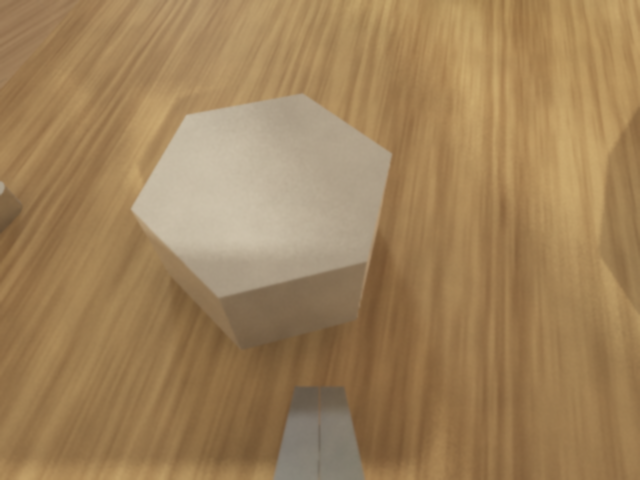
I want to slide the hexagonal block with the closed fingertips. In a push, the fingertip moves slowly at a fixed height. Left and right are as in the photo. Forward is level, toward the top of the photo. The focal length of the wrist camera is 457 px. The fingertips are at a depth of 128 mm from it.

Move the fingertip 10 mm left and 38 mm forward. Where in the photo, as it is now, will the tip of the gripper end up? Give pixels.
[289, 285]

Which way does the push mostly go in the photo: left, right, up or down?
up

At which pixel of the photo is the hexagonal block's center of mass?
[272, 218]

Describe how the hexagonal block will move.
It slides along with almost no turn.
